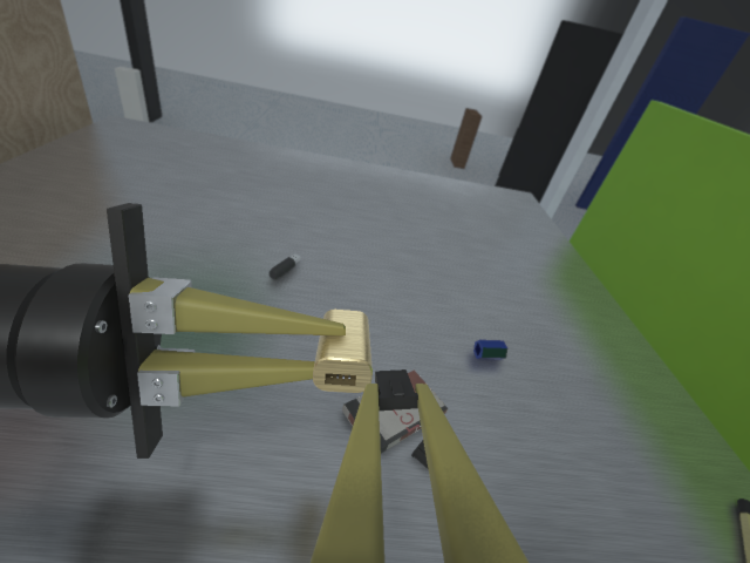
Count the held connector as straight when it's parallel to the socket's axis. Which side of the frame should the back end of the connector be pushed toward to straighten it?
Left
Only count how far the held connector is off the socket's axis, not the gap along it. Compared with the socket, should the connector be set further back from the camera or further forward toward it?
Further back
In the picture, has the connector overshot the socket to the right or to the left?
It has overshot to the right.
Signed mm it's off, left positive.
-21 mm
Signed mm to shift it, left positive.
21 mm
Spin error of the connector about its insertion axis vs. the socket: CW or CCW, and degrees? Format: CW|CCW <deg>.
CCW 5
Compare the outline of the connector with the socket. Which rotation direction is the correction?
Clockwise
